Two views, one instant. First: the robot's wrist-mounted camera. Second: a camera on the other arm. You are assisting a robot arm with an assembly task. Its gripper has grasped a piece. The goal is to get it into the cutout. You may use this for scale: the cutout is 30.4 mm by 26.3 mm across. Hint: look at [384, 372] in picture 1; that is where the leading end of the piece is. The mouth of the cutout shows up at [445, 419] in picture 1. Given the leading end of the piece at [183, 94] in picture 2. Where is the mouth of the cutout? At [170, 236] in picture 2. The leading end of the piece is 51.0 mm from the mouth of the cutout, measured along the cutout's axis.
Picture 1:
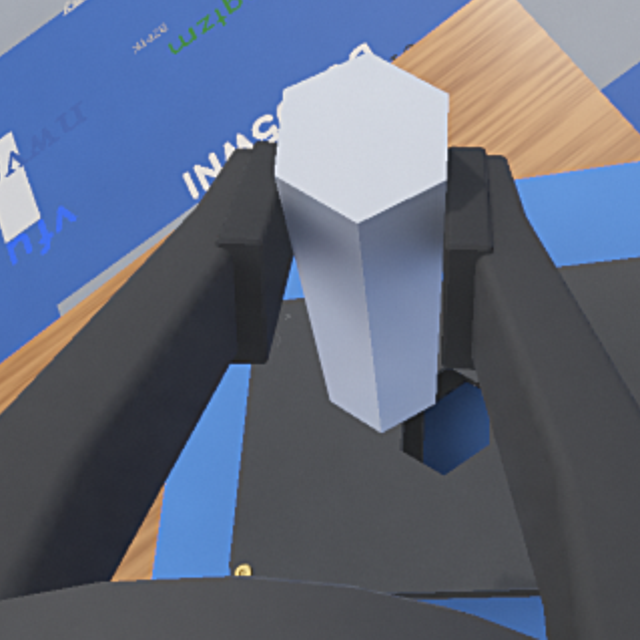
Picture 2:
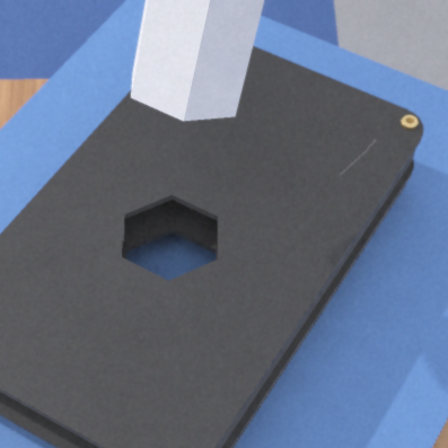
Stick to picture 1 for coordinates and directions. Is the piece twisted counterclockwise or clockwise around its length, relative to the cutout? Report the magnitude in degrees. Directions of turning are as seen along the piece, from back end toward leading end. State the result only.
0 degrees
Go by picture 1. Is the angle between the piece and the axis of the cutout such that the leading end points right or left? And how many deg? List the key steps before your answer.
Leading end at [384, 372]
50 mm back along its center line: [377, 298]
If it were straight, that would be at [286, 302]
The difference has a component of 84.7 px right
At about 4.53 px/mm, that's 84.7 / 4.53 = 18.7 mm
Its back end leans asin(18.7 / 50) = 22° that way, so its leading end points left
Final answer: 22 degrees left
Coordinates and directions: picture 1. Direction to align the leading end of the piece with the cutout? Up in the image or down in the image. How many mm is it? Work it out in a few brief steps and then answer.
Leading end at [384, 372], cutout at [445, 419]
Gap along the axis ≈ 51.0 mm
Pushed straight in, it lands at [457, 424]
Its miss has a component of 6.2 px down in the image
Scale that way ≈ 3.65 px/mm
Offset = 6.2 / 3.65 = 1.7 mm
Final answer: 1.7 mm up
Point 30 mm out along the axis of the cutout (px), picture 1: [403, 390]
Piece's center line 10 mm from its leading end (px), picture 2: [191, 54]
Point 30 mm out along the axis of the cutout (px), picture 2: [169, 162]
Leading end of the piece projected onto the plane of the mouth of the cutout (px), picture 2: [182, 229]
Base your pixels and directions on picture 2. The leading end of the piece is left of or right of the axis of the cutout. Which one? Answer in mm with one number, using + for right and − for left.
3.4
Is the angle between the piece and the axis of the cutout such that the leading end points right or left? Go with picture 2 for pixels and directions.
Left
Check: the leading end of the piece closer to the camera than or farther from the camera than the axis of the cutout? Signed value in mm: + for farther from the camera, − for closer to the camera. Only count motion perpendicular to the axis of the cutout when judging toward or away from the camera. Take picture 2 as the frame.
2.4
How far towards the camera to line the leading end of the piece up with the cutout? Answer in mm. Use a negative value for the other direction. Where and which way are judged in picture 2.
2.4
